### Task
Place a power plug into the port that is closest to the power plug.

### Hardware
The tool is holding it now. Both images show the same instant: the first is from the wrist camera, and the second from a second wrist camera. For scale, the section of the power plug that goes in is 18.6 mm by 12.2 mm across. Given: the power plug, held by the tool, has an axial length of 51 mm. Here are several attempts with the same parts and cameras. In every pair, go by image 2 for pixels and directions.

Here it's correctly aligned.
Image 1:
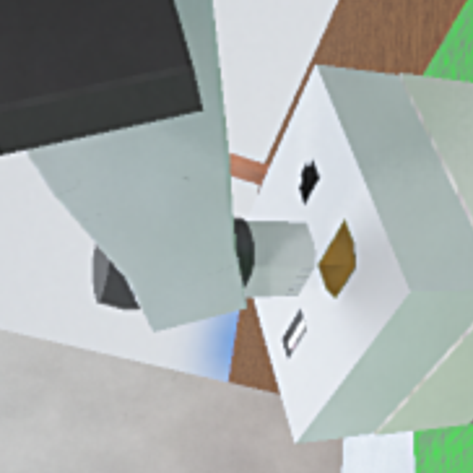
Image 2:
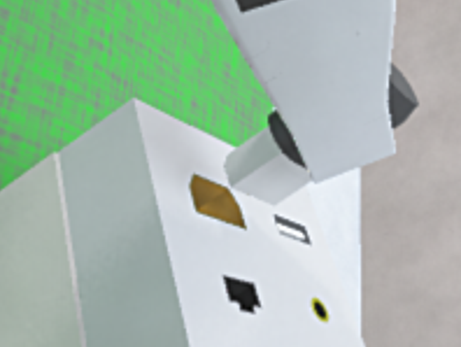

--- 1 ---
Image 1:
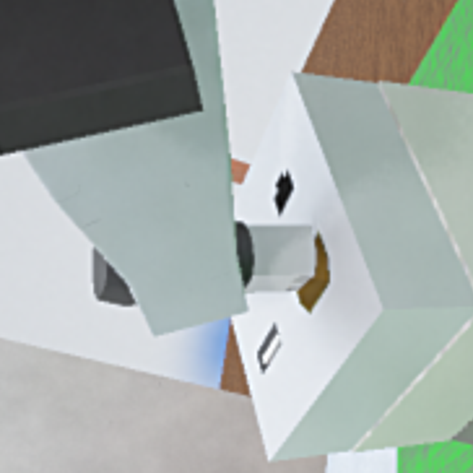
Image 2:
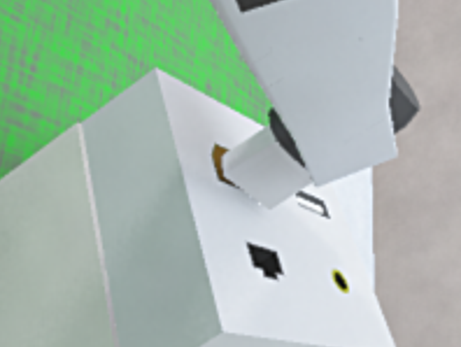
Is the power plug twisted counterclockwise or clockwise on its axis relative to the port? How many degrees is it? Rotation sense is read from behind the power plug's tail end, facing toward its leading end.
Clockwise, 16 degrees

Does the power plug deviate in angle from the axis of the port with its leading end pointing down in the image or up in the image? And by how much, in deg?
Up, 2 degrees
